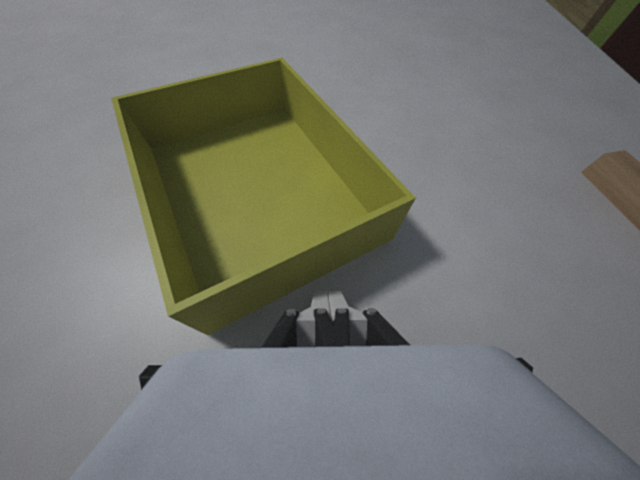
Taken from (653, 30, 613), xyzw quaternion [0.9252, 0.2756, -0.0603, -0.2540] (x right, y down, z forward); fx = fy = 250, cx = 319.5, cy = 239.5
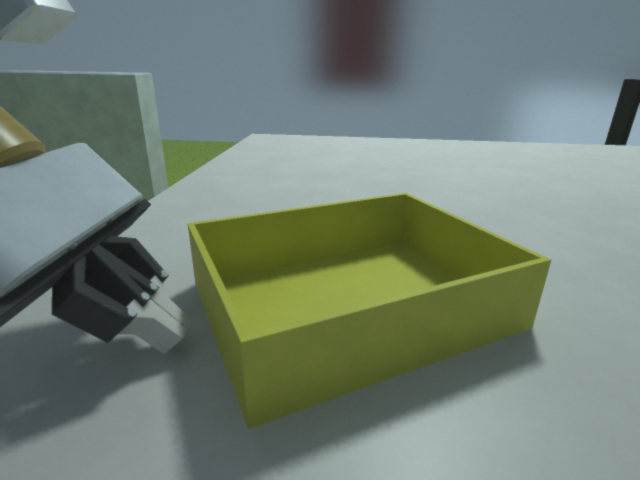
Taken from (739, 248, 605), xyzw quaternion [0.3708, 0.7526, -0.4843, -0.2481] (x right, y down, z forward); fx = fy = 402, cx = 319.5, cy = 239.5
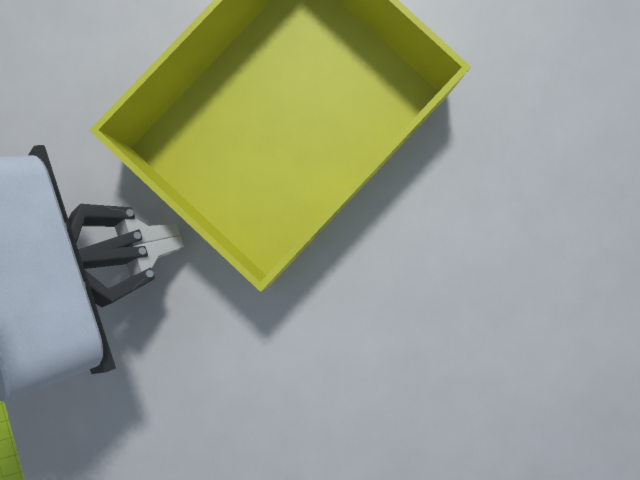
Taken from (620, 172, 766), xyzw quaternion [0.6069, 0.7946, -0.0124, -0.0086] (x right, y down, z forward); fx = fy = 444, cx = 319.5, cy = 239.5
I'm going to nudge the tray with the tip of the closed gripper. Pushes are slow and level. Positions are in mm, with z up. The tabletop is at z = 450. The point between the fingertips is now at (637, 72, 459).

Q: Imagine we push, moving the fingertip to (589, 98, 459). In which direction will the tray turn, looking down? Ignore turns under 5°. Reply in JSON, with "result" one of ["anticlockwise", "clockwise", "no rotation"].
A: {"result": "no rotation"}
